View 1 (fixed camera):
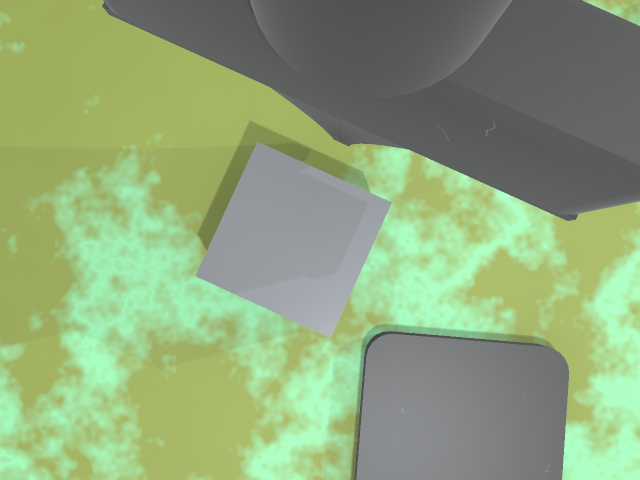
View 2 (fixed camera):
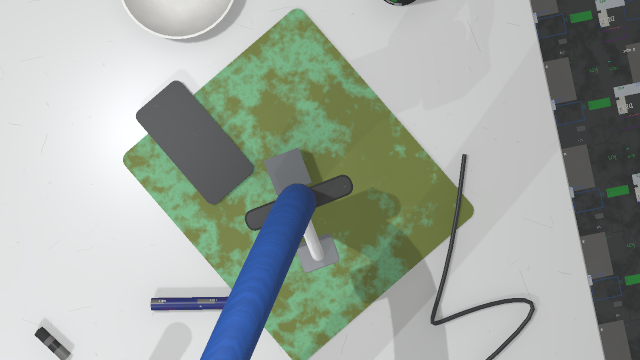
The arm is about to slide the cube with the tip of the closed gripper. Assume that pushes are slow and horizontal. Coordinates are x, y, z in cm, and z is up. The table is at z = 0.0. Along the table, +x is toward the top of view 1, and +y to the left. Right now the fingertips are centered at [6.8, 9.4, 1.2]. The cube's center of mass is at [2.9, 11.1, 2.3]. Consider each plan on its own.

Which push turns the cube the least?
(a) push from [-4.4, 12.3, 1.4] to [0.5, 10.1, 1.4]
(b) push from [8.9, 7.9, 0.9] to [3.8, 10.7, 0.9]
(b)

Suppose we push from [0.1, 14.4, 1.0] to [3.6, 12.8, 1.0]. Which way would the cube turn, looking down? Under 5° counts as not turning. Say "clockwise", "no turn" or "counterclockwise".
clockwise

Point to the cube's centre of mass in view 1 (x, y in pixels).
[296, 242]

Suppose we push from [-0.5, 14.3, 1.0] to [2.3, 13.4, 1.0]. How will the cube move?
It slides, and turns clockwise by about 15° (seen from above).

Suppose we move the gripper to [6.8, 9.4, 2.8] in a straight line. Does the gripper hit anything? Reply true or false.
false

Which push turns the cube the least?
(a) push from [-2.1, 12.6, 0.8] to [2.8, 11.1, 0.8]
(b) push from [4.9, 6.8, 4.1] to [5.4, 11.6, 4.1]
(a)

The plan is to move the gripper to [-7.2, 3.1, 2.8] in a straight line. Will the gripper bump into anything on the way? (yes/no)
yes
